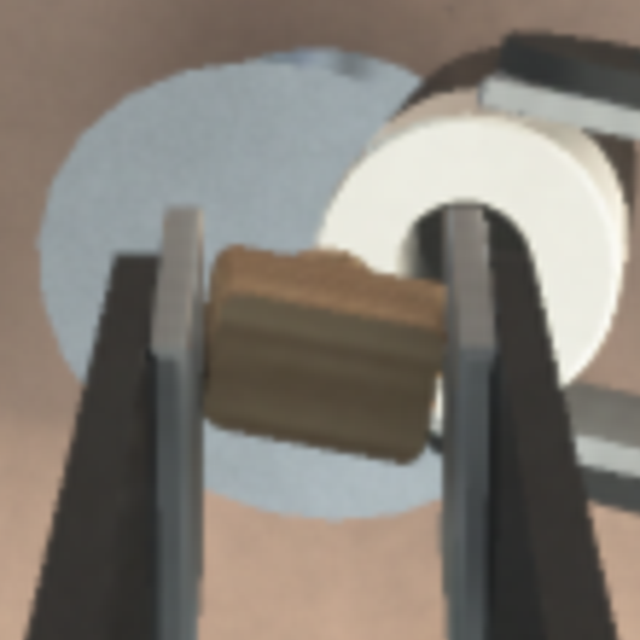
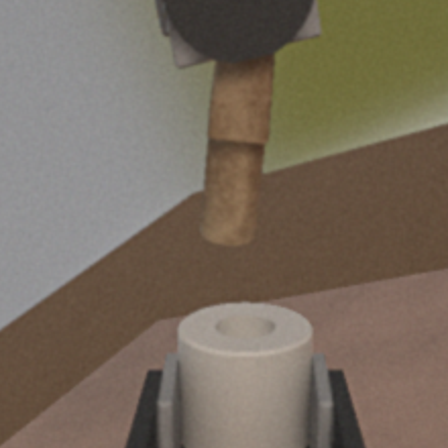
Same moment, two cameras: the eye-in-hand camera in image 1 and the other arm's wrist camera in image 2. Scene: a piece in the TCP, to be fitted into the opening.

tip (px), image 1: (323, 314)
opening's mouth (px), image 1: (464, 269)
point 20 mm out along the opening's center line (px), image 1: (438, 324)
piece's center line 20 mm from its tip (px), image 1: (323, 345)
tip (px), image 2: (227, 234)
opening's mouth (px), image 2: (245, 326)
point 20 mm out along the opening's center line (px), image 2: (245, 179)
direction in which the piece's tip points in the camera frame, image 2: [-0.10, 0.85, 0.51]
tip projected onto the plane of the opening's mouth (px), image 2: (227, 307)
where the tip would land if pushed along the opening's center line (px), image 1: (342, 286)
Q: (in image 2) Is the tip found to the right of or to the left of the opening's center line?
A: left
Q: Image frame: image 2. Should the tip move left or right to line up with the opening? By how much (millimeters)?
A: 2.3 mm right
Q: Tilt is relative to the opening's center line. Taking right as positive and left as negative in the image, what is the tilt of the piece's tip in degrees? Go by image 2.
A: -5.5°
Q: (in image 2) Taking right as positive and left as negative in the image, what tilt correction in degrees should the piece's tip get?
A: 5.5°
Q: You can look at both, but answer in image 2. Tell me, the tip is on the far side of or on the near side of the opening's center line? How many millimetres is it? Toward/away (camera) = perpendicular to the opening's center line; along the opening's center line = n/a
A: 6.8 mm to the far side
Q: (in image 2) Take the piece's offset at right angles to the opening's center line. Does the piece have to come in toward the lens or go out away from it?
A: in
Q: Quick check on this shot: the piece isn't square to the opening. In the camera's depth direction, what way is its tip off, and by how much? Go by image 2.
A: Away from the camera, 5.2°
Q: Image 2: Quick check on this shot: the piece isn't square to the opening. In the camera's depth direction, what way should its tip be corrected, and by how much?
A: Toward the camera, 5.2°
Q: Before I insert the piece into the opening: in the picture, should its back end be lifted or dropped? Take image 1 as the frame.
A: Dropped
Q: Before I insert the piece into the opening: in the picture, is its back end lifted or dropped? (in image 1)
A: Lifted
